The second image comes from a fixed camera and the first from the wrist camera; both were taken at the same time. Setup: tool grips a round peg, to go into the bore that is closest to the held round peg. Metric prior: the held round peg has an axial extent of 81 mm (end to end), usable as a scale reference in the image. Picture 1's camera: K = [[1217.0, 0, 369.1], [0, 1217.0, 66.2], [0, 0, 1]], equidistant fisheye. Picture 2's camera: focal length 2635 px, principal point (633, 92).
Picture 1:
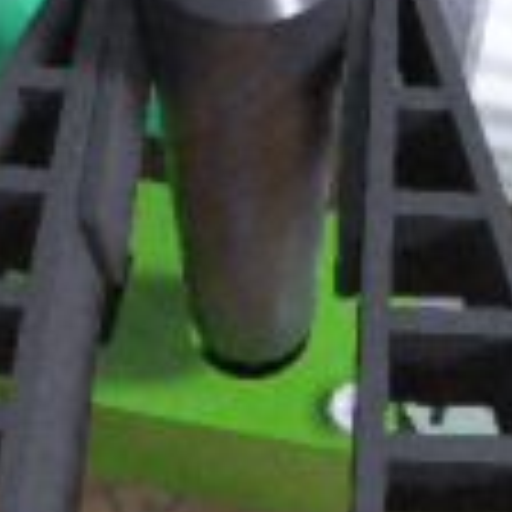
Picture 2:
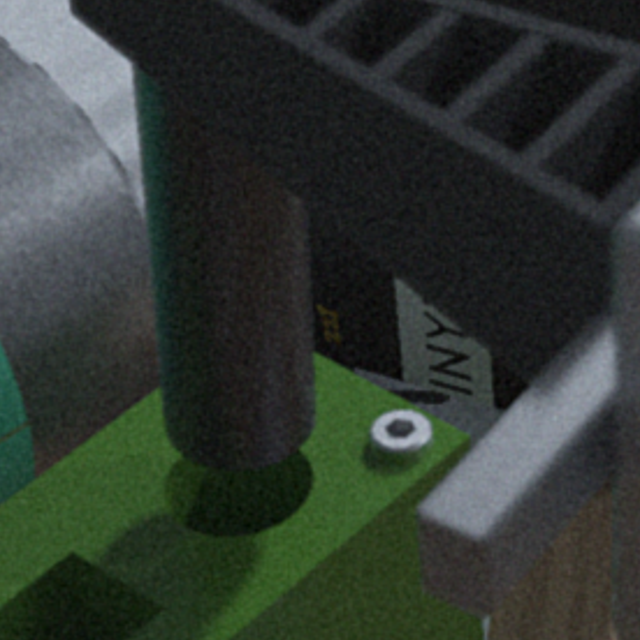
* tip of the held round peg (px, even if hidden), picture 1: (252, 307)
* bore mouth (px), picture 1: (250, 322)
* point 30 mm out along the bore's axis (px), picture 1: (239, 224)
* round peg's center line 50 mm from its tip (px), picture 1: (248, 120)
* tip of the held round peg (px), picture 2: (241, 431)
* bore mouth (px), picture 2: (238, 484)
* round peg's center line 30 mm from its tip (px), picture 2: (226, 213)
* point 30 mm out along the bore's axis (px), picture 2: (208, 274)
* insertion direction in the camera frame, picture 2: [0.02, 0.82, 0.58]
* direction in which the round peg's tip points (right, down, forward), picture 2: [-0.03, 0.82, 0.57]
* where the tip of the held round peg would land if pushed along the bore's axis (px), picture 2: (248, 482)
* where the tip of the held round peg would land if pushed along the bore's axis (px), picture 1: (255, 328)
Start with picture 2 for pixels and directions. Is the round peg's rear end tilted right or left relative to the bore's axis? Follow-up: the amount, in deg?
right, 3°
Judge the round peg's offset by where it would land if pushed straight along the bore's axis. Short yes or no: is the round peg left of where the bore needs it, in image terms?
No
